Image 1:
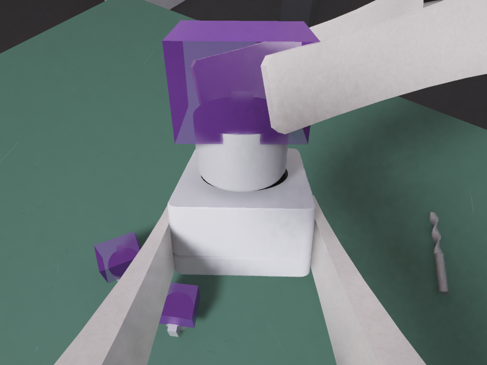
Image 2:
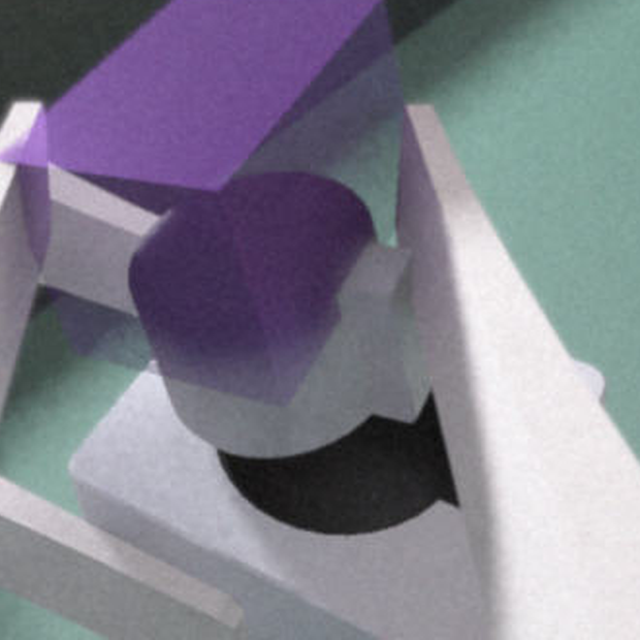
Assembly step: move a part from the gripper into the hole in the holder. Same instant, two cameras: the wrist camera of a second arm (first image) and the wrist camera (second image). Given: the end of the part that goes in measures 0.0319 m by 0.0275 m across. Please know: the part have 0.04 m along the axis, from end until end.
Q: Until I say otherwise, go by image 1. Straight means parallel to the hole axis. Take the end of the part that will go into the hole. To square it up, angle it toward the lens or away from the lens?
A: Toward the lens

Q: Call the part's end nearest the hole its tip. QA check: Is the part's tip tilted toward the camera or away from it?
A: The tip is tilted 9° away from the camera.

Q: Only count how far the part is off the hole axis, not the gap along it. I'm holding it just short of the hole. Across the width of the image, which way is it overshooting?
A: To the left.

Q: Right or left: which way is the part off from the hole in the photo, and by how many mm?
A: Left, 0.8 mm

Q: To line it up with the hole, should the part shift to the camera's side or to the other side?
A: the other side

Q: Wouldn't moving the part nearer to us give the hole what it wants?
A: No

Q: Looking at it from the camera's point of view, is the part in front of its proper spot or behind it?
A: front

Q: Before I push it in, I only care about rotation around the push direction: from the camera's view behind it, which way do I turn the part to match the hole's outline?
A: Clockwise
